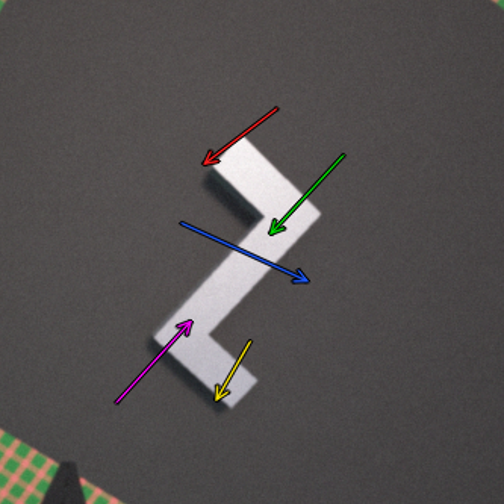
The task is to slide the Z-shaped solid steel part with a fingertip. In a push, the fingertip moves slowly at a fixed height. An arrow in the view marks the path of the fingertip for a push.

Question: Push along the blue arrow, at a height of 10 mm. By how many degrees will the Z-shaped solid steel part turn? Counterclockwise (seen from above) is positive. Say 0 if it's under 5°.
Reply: -34
